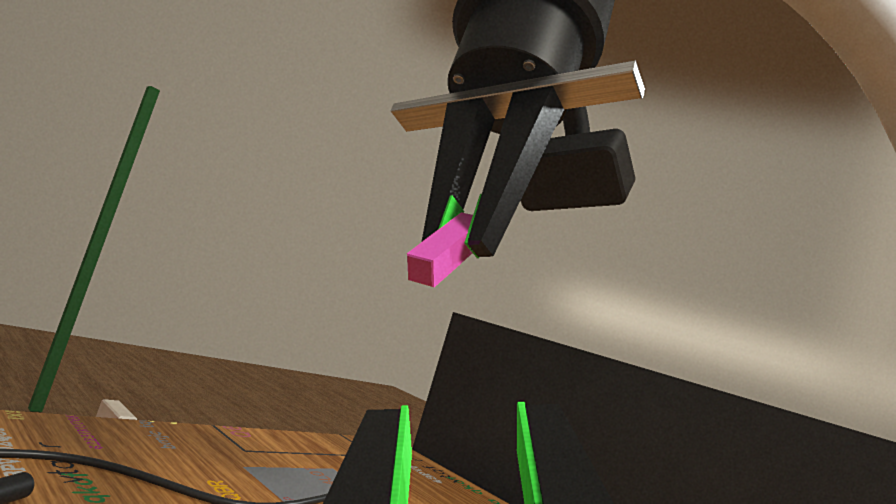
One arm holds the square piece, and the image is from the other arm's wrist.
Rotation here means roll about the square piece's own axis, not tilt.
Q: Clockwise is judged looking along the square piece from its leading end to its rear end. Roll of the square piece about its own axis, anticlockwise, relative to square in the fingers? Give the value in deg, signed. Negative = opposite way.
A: -14.0
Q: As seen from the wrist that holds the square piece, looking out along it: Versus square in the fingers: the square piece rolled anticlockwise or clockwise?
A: anticlockwise
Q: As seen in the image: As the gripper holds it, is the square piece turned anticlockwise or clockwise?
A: clockwise
